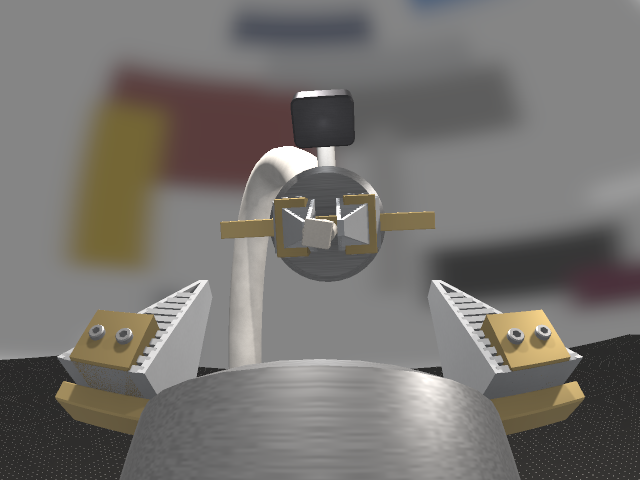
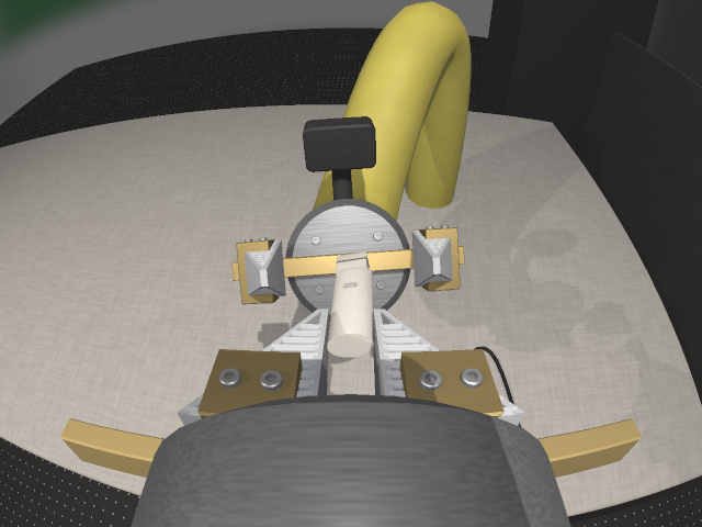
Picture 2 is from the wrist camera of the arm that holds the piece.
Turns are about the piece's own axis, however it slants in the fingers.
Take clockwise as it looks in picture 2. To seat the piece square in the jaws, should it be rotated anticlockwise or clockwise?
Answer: Clockwise
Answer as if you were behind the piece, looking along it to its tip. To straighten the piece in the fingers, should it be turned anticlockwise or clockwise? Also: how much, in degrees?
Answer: 11° clockwise
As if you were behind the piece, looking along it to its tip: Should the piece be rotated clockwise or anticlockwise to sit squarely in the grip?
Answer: Clockwise
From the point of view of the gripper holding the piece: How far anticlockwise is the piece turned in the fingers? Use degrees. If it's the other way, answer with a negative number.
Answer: 11
